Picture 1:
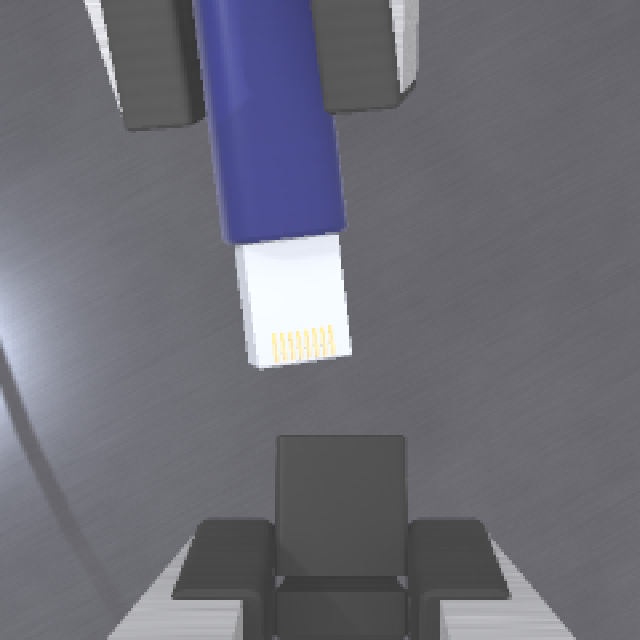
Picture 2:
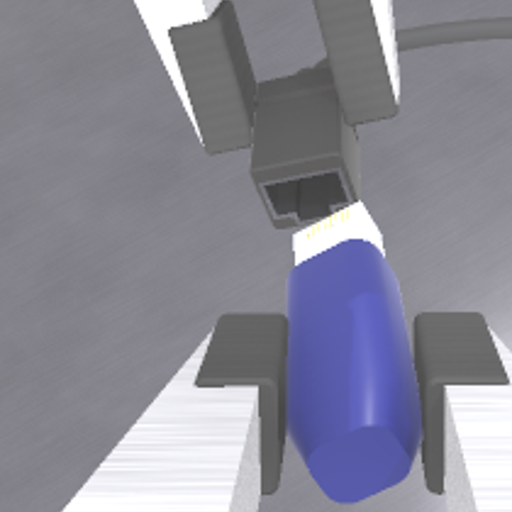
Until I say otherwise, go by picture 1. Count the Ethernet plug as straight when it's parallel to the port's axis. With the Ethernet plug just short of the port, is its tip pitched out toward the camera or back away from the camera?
Back away from the camera
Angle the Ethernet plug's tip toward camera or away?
toward
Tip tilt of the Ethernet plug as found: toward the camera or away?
As found, the tip is tilted 17.3° away from the camera.
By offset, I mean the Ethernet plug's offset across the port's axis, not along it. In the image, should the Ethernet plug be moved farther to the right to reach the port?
Yes
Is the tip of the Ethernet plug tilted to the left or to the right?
The tip is tilted to the right.
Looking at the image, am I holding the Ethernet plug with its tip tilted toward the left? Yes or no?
No
